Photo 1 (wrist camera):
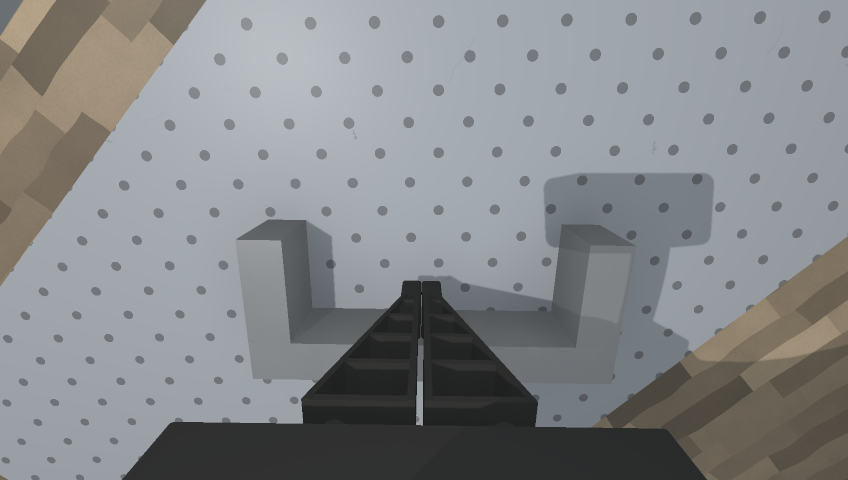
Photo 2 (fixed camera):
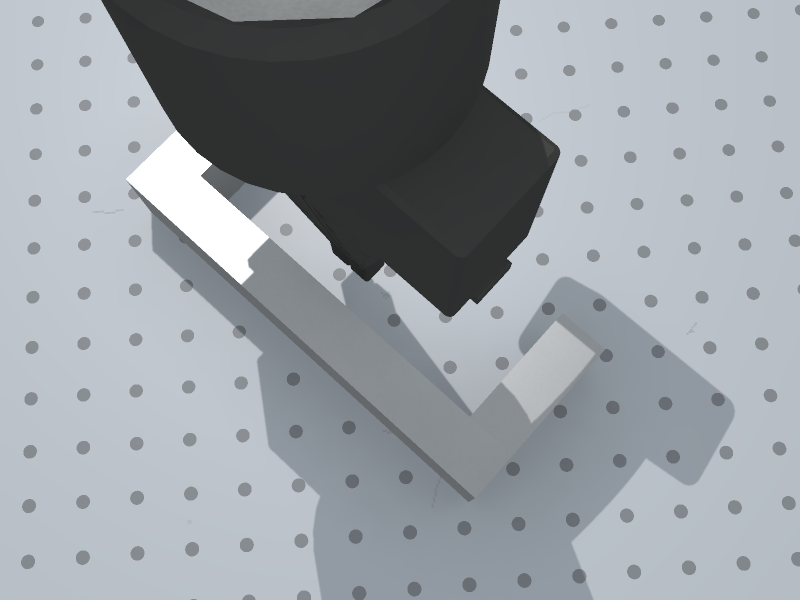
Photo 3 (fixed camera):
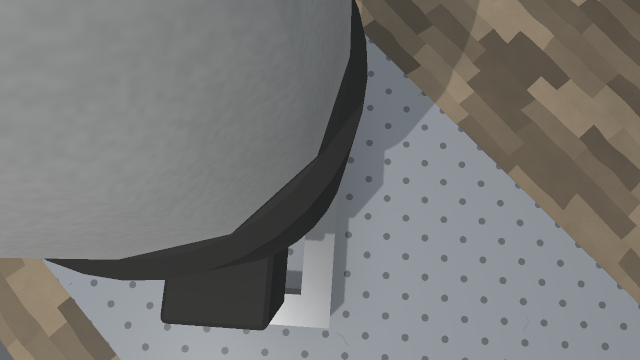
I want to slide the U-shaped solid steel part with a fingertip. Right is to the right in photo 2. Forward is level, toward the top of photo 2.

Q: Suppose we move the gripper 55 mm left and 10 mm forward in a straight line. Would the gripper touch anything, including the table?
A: Yes
